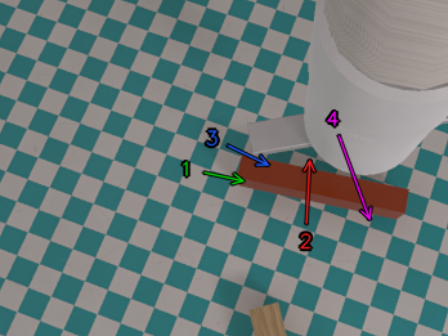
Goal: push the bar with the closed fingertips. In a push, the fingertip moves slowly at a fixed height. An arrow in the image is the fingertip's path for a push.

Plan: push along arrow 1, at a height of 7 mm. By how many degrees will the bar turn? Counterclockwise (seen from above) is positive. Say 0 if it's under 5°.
0
